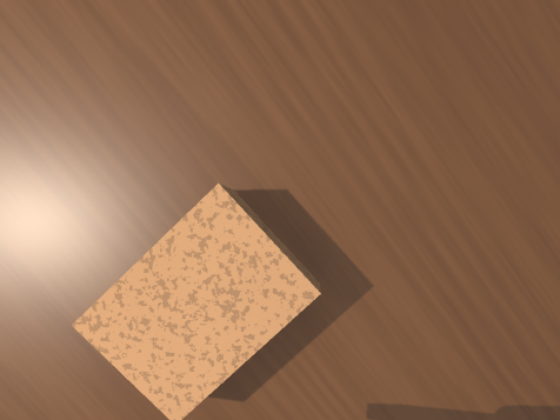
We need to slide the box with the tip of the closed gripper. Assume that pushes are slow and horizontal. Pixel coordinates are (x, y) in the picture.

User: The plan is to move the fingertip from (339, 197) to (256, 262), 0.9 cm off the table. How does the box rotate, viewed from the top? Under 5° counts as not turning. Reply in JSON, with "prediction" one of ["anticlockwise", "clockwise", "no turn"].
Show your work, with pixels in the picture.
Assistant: In the picture, it goes mostly left.
The center of mass is at (205, 302). Projected to the push's height, it's at (209, 300).
The push's line passes through the center of mass.
Pushing left, through the center of mass, slides it with almost no turn.
Answer: {"prediction": "no turn"}
